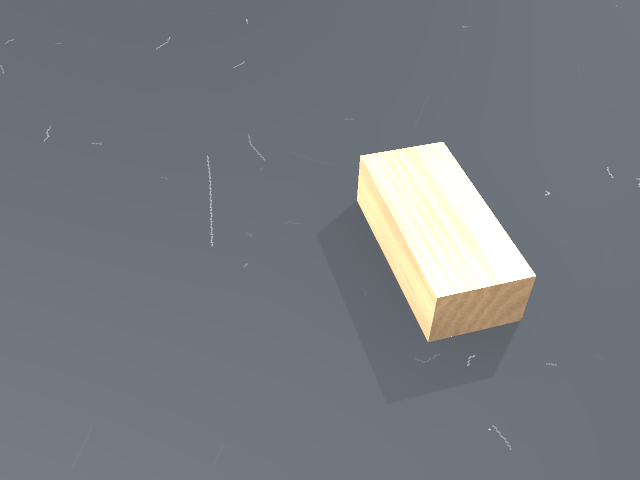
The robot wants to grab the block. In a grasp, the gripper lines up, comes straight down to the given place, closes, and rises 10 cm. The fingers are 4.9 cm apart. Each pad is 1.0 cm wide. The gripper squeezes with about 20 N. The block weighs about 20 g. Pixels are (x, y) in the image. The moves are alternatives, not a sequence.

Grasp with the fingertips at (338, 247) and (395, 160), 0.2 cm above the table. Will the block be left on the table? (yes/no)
yes

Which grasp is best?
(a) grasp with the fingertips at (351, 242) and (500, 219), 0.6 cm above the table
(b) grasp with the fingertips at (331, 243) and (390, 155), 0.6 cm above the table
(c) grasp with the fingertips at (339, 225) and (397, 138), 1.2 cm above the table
(a)

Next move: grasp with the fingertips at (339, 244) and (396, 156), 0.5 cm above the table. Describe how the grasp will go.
It slips out as the fingers close.

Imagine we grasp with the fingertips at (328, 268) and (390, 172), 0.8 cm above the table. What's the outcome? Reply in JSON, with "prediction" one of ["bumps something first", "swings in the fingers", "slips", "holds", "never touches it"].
{"prediction": "bumps something first"}

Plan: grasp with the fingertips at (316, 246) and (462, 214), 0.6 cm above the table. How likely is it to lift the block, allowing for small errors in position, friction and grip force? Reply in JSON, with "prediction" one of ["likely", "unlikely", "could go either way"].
{"prediction": "could go either way"}

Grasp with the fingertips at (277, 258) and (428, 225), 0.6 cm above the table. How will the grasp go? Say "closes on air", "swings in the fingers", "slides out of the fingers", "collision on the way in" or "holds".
collision on the way in
